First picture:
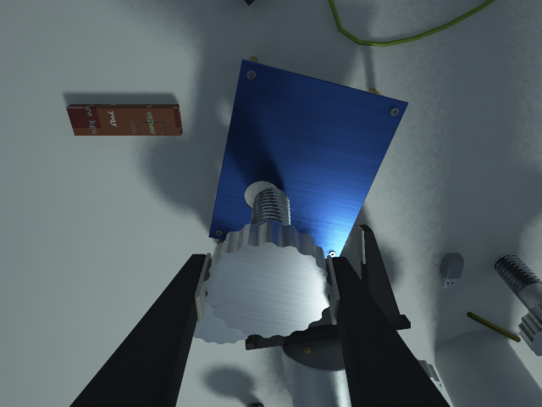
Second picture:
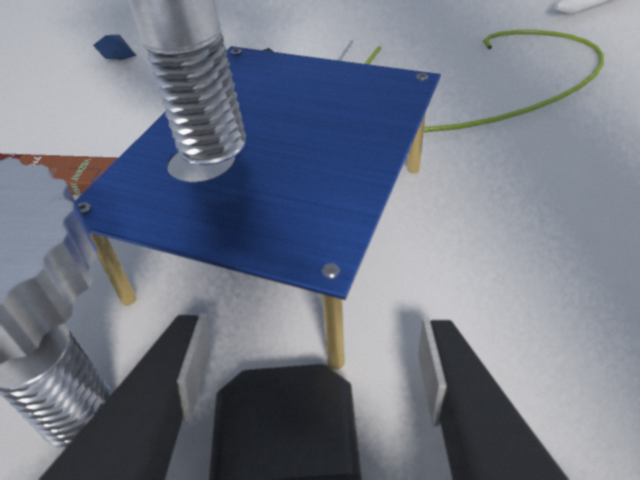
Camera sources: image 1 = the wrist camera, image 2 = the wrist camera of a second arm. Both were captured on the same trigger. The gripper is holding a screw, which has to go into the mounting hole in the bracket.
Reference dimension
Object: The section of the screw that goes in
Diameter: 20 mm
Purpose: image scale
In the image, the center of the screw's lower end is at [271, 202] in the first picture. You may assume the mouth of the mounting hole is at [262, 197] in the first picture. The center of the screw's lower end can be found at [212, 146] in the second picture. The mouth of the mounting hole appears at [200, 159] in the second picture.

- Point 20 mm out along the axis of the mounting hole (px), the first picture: [262, 216]
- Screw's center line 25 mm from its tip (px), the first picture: [270, 228]
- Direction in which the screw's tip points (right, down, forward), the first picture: [0.02, -0.50, 0.86]
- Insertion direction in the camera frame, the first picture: [-0.02, -0.53, 0.85]
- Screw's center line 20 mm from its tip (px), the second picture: [195, 82]
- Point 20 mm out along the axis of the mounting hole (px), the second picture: [184, 99]
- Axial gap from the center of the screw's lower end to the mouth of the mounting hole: 0.005 m
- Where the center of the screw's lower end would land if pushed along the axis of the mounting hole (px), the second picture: [216, 160]
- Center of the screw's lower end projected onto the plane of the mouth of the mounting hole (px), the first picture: [271, 197]

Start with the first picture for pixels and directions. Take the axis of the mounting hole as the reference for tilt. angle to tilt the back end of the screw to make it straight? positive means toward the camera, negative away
-2°

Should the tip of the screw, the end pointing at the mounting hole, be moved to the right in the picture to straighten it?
No

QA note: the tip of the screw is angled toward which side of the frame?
Right

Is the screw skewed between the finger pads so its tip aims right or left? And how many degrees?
0 degrees
